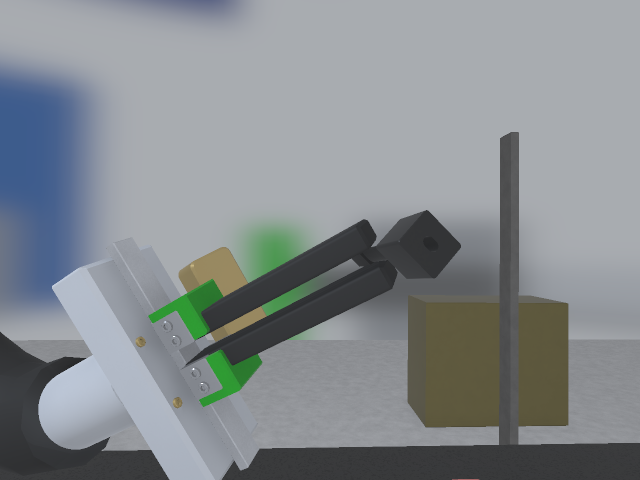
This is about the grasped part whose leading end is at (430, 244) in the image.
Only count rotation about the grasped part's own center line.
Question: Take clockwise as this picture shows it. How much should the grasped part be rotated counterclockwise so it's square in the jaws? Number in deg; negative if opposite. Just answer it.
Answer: -15.5
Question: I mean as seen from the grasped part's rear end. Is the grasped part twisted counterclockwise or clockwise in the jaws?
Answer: clockwise
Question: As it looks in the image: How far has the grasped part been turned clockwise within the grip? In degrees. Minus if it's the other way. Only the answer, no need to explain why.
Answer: -15.5
